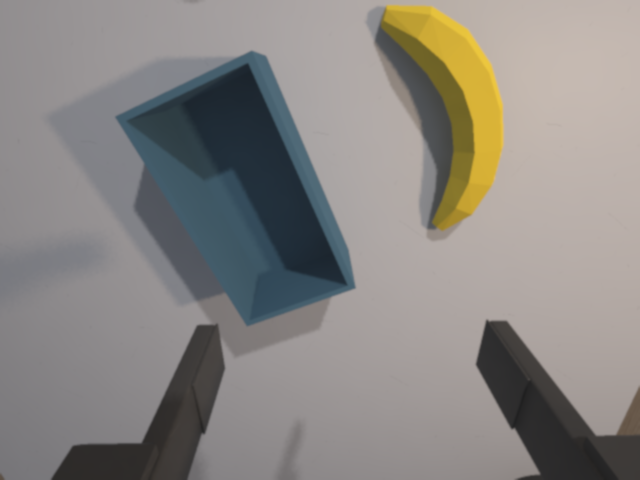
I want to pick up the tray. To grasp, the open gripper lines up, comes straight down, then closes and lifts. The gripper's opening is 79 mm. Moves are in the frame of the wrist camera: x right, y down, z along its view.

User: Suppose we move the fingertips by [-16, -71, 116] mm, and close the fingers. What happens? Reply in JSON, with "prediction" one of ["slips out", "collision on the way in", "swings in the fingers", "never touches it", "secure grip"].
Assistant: {"prediction": "secure grip"}
